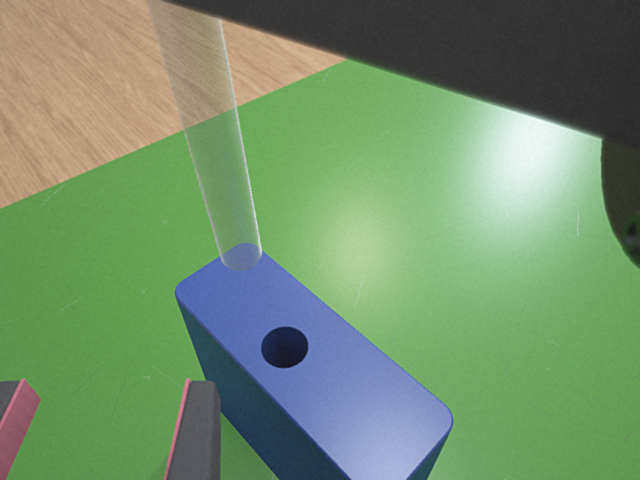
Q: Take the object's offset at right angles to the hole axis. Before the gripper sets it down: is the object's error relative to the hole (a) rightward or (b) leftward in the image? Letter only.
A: b
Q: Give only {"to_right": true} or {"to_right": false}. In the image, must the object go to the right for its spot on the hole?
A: {"to_right": true}
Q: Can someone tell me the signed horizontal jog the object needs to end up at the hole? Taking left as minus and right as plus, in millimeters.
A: +7.1 mm
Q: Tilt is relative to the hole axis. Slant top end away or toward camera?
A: away
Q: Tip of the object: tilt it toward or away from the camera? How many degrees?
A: Toward, 4°
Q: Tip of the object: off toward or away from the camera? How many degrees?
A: Away, 4°
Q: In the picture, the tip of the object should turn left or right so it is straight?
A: left
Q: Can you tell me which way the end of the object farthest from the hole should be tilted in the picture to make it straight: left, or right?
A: Right
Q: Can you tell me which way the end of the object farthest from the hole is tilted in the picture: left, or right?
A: Left
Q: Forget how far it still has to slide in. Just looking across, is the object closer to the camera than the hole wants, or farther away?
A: farther away
